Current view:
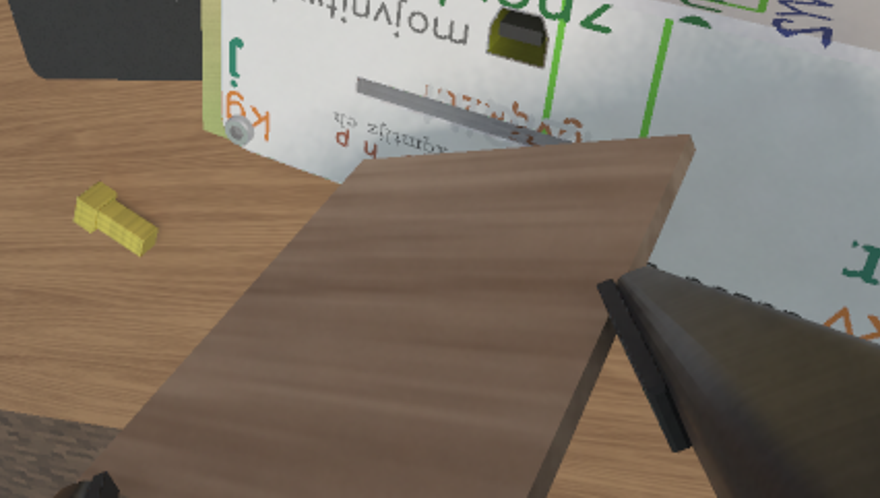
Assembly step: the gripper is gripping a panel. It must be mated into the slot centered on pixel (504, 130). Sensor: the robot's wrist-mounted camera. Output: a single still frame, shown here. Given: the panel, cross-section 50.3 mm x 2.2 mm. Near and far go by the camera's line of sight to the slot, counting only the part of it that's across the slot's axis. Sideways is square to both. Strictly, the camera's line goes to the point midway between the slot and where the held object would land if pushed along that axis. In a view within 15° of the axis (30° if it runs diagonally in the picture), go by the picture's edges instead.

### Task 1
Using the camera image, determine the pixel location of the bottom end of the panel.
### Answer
[509, 154]
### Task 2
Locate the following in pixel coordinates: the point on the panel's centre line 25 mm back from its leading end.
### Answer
[425, 274]
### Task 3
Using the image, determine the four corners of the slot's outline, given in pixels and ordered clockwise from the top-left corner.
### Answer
[356, 77], [678, 175], [674, 192], [355, 92]
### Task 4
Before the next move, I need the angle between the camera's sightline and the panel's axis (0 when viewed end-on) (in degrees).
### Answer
43
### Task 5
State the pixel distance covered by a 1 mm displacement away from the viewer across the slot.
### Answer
5.4
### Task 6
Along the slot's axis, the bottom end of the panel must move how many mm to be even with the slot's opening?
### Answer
14.1 mm
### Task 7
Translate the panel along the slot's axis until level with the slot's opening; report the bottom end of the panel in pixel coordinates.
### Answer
[539, 108]
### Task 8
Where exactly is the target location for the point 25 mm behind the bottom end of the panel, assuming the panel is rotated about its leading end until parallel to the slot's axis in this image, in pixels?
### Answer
[439, 259]
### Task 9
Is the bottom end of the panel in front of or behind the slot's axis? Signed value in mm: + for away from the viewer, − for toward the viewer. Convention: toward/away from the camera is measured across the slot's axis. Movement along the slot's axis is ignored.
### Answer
-6.8
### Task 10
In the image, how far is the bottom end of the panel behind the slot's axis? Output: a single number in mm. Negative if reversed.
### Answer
-6.8
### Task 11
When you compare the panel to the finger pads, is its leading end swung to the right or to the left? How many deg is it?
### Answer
35 deg right
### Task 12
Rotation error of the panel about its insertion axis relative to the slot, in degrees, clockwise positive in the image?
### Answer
-28
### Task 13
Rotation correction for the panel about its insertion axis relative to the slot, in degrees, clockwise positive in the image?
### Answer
+28
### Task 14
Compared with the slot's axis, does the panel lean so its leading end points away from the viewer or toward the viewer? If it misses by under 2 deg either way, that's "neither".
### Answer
toward
